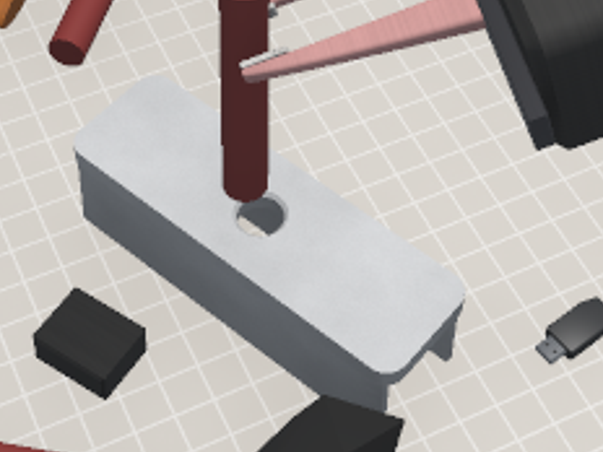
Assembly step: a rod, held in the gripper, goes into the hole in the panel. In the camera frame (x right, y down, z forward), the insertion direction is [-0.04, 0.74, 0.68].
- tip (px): (245, 184)
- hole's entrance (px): (260, 213)
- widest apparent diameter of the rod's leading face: 46 px
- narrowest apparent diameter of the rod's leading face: 36 px
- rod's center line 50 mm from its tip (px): (244, 79)
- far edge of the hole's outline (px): (260, 194)
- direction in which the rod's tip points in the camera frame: [-0.03, 0.76, 0.65]
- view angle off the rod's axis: 39.3°
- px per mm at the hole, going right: 3.0
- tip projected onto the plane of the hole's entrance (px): (245, 206)
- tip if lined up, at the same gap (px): (260, 191)
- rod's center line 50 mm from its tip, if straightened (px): (245, 84)
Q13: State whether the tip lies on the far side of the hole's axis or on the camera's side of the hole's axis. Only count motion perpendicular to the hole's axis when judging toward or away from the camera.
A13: far side
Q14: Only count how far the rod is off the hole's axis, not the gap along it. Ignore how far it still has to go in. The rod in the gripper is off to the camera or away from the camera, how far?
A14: Away from the camera, 2.9 mm.
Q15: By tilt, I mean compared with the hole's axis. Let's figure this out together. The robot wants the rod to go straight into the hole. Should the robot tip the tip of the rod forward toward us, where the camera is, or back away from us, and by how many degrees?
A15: Back away from us, 2.4 degrees.
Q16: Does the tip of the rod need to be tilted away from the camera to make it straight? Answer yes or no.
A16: yes
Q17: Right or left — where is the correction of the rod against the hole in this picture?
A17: Right
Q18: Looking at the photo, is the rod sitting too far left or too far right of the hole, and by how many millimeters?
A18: Too far left, 5.1 mm
